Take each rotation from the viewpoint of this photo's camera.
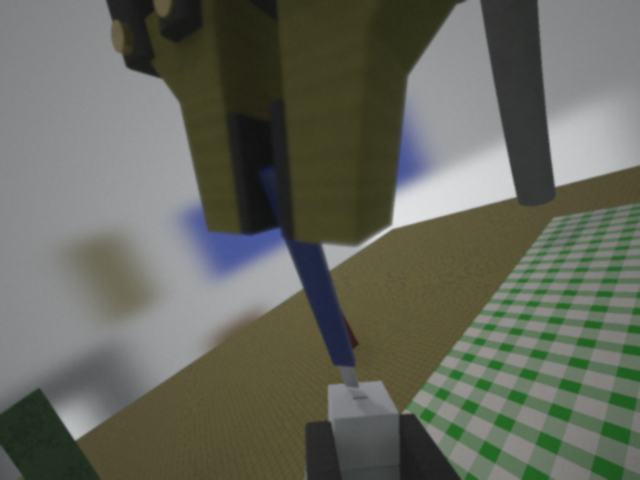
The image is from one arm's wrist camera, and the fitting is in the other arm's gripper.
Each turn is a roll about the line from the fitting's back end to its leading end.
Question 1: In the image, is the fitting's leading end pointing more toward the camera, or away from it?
away
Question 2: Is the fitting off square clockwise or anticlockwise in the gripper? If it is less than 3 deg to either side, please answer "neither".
anticlockwise
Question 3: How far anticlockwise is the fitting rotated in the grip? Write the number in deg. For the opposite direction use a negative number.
16
